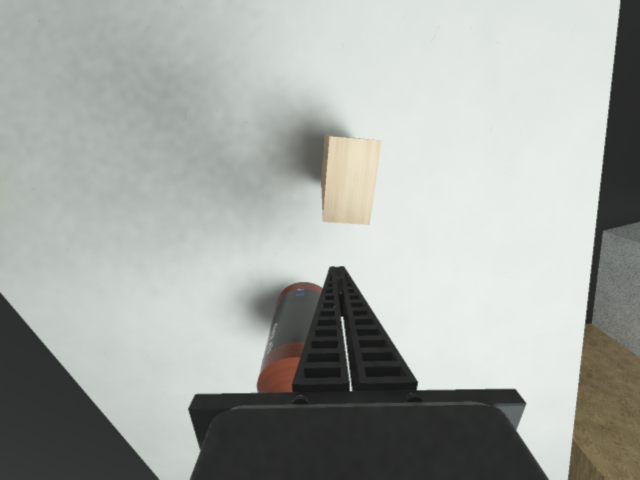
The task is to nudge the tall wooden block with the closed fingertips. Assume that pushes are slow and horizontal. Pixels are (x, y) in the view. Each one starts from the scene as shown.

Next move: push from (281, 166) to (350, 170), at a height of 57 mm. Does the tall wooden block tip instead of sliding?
Yes.

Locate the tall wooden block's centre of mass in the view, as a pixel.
(342, 170)

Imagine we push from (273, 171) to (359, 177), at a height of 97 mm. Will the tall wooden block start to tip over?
Yes.
